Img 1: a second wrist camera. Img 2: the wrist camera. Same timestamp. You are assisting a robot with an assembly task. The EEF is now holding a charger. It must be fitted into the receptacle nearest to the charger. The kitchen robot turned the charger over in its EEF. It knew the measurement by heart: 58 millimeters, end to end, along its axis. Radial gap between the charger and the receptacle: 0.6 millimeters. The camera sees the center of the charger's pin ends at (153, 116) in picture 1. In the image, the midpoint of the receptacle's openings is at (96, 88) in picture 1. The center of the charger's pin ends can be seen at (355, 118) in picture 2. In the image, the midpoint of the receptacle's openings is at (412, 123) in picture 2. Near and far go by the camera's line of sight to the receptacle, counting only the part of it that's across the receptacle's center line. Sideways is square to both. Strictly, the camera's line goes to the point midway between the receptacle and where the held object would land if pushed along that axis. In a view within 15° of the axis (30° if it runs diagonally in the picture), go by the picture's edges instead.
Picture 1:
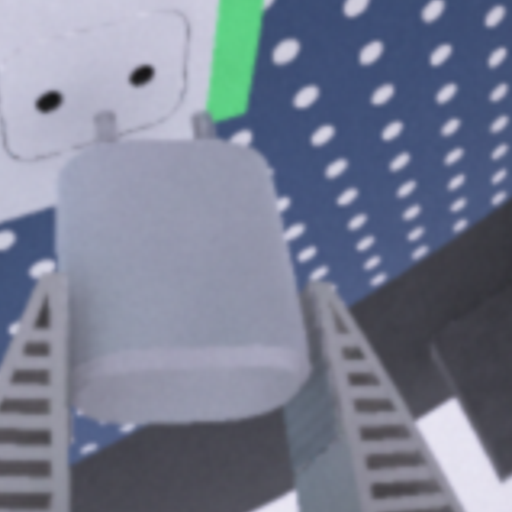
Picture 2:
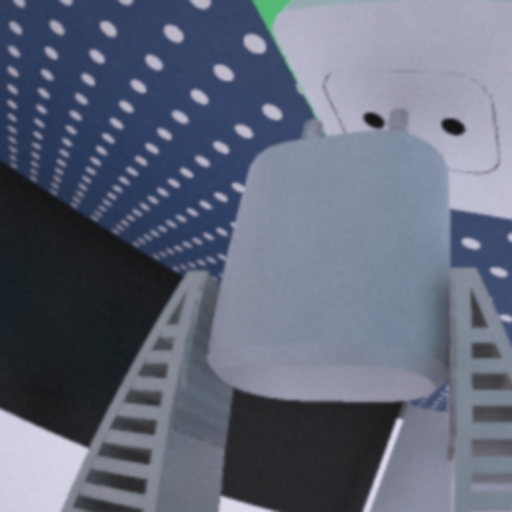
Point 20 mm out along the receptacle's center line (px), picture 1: (137, 164)
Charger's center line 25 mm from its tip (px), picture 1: (168, 221)
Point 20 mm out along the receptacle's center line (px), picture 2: (380, 192)
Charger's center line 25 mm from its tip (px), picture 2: (342, 211)
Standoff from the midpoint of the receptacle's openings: 5.5 mm
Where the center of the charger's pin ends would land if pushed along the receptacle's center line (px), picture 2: (365, 102)
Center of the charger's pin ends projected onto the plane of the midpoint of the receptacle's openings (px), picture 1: (142, 97)

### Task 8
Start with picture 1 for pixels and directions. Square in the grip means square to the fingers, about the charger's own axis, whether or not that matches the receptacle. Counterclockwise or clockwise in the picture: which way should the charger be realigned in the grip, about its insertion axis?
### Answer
clockwise

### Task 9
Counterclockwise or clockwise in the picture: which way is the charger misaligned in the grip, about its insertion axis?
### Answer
counterclockwise

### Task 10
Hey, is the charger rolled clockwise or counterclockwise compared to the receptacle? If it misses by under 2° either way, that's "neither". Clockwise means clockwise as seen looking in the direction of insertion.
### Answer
Clockwise

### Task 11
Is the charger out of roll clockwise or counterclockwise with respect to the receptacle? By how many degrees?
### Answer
4° clockwise

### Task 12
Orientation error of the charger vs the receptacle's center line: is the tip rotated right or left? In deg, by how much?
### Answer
16° right

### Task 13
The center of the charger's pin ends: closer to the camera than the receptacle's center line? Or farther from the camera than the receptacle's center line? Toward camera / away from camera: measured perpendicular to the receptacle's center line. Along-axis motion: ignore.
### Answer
Farther

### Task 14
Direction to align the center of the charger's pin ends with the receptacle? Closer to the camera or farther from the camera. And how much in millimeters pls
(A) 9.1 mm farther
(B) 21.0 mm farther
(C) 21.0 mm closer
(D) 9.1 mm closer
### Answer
D

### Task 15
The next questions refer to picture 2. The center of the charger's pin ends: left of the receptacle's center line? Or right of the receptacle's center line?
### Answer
Left

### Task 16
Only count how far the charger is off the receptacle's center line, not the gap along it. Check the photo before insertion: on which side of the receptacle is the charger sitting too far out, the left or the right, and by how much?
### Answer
The left, 11.4 mm

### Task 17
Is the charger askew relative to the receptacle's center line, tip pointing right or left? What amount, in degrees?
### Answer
15° left

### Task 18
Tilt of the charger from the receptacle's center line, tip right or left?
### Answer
Left
